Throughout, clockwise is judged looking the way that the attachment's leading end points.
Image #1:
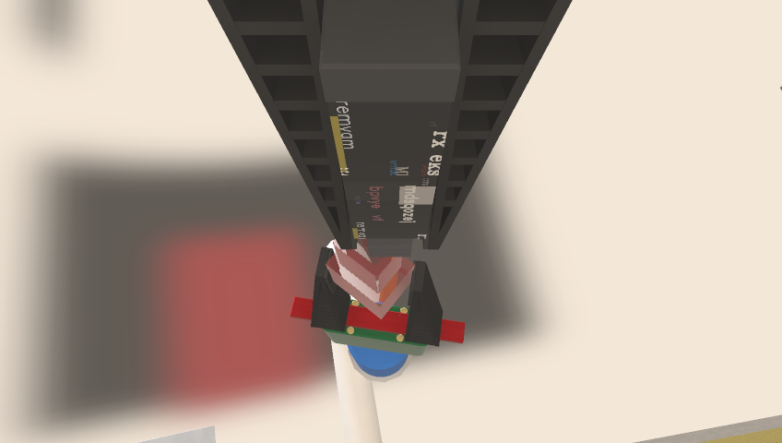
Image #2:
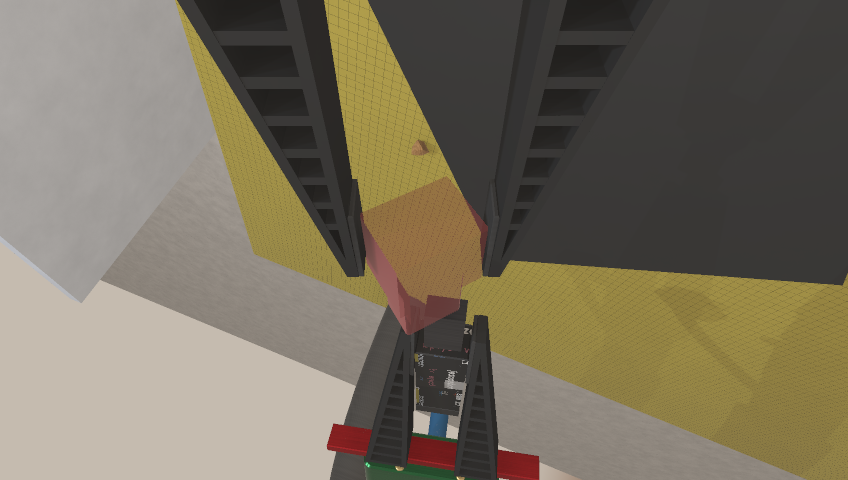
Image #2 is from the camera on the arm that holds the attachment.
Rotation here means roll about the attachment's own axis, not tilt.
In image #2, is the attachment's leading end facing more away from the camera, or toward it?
away

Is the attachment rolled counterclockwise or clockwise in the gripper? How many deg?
counterclockwise, 30 degrees
